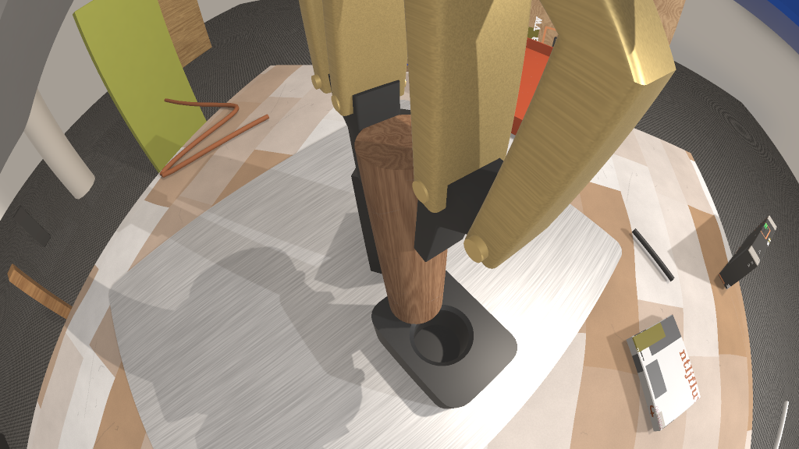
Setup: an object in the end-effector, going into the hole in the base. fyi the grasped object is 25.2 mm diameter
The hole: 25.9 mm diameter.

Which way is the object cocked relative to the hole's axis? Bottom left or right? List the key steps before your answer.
Bottom at [415, 299]
50 mm back along its center line: [411, 233]
If it were straight, that would be at [420, 243]
The difference has a component of 11.2 px left
At about 3.0 px/mm, that's 11.2 / 3.0 = 3.7 mm
Its back end leans asin(3.7 / 50) = 4° that way, so its bottom points right
Answer: right
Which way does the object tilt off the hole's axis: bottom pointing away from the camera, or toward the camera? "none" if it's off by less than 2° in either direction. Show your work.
Bottom at [415, 299]
50 mm back along its center line: [411, 233]
If it were straight, that would be at [420, 243]
The difference has a component of 9.0 px away from the camera
At about 2.54 px/mm, that's 9.0 / 2.54 = 3.5 mm
Its back end leans asin(3.5 / 50) = 4° that way, so its bottom points toward the camera
Answer: toward
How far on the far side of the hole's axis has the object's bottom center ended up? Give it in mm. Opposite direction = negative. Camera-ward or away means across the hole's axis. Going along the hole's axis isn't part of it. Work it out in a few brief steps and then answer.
Bottom at [415, 299], hole at [441, 334]
Gap along the axis ≈ 2.9 mm
Pushed straight in, it lands at [415, 301]
Its miss has a component of 26.8 px away from the camera
Scale that way ≈ 2.0 px/mm
Offset = 26.8 / 2.0 = 13.4 mm
Answer: +13.4
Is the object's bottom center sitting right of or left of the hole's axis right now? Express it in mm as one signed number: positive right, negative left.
-15.6
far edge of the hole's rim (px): [447, 309]
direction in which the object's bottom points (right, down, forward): [0.07, 0.65, 0.76]
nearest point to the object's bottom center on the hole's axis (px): [442, 332]
